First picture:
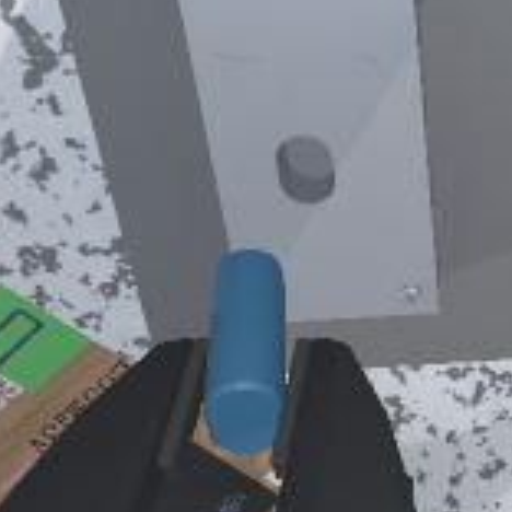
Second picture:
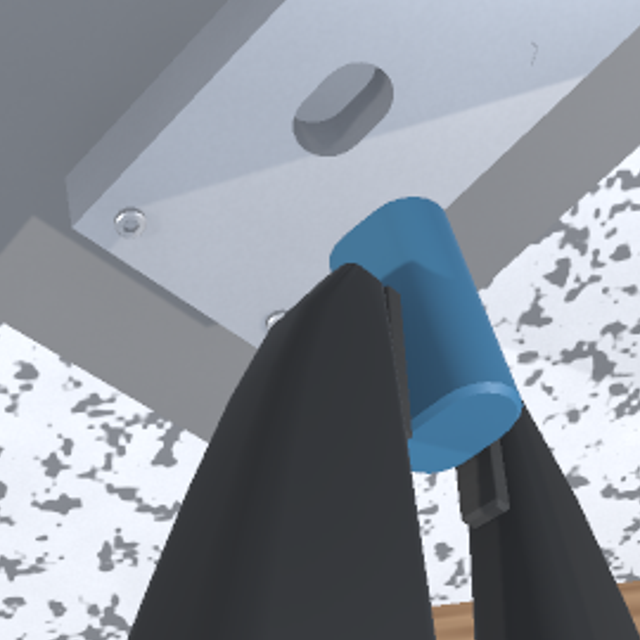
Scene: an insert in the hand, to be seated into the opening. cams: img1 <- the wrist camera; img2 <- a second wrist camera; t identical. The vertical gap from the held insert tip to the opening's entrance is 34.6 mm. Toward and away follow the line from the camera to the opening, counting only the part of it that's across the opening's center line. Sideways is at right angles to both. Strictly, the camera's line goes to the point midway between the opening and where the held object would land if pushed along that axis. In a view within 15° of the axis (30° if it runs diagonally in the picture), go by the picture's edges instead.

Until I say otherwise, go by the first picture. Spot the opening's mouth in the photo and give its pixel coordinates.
(306, 170)

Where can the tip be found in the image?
(250, 281)

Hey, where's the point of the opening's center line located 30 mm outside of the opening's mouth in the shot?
(281, 263)

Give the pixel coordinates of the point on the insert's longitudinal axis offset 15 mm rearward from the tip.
(248, 350)

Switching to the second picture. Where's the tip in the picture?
(386, 238)

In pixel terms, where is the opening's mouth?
(343, 110)

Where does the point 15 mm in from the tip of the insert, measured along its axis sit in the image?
(421, 336)

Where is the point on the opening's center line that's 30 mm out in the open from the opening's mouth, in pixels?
(399, 235)

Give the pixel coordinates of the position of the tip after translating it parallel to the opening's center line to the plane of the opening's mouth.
(322, 93)

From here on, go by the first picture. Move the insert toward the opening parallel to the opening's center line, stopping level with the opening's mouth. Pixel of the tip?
(284, 171)

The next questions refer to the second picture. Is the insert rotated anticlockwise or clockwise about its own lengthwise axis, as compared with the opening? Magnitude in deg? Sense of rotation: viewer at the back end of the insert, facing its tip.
1° clockwise

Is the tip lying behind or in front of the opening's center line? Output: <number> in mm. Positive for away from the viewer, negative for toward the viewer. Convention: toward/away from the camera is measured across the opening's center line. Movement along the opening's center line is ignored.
-3.7

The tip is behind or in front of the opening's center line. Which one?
in front

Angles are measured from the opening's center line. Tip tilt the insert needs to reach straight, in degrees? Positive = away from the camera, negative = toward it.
+9°

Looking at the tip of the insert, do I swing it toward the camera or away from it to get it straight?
Away
